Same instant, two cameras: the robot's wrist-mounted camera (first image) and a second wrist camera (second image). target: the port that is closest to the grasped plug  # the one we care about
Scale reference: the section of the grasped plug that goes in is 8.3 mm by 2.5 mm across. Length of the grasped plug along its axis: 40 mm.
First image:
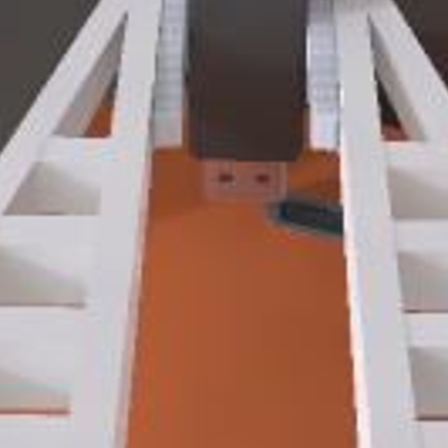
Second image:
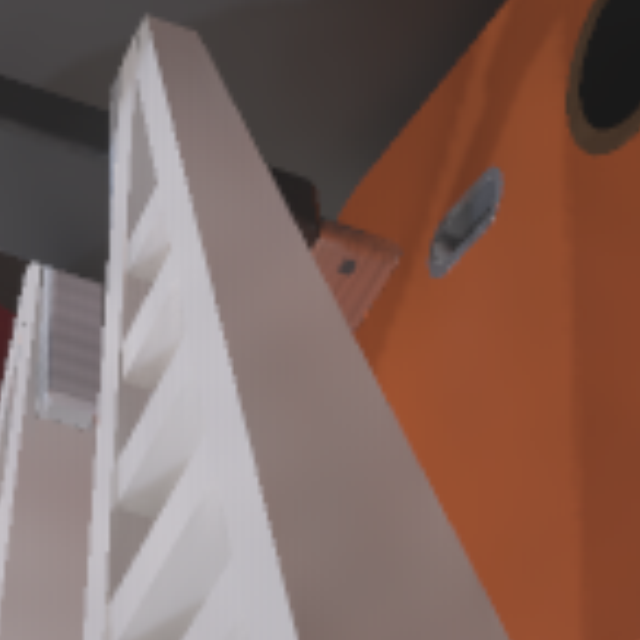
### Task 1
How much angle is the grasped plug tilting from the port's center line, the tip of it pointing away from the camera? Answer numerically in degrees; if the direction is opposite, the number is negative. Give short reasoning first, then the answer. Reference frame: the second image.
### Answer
If it were straight, the grasped plug would be seen about 69° from end-on
It's seen about 69° from end-on
Its rear end leans 69 - 69 = 0°
Answer: 0
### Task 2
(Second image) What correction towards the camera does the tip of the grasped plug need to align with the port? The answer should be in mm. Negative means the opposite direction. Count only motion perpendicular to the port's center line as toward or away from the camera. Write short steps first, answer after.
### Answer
The second image: tip at (376, 288), port at (464, 223)
The first image: tip at (244, 194), port at (315, 217)
Let g be the gap along the axis, d the offset away from the second image's camera, and s the offset downward in the second image
s ≈ 6.4 mm
In the second image it looks 4.6 mm out along the axis: 0.92 g + 0.39 d - 0.01 s = 4.6
In the first image it looks -7.3 mm across the axis (right is positive): -0.61 d - 0.79 s = -7.3
Solving: g = 3.5 mm, d = 3.7 mm
Answer: 3.7
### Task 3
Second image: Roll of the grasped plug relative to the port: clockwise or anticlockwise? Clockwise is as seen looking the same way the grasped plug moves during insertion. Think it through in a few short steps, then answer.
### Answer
Across its tip, its midline runs from (352, 328) to (401, 247)
Matched to the port, that would run from (352, 315) to (402, 259)
So it's rolled about 17° anticlockwise
Answer: Anticlockwise
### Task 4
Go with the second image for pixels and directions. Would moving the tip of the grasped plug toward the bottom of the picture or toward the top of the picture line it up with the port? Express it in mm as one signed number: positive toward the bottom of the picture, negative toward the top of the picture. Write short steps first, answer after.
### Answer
Tip at (376, 288), port at (464, 223)
Gap along the axis ≈ 3.5 mm
Pushed straight in, it lands at (420, 302)
Its miss has a component of 89.1 px toward the bottom of the picture
Scale that way ≈ 13.82 px/mm
Offset = 89.1 / 13.82 = 6.4 mm
Answer: -6.4
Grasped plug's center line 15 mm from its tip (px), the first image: (246, 77)
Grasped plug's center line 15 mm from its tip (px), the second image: (188, 225)
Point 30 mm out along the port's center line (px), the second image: (76, 91)
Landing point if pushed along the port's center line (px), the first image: (244, 220)
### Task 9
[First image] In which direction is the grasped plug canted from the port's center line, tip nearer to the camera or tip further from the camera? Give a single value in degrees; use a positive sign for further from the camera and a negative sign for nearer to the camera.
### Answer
0
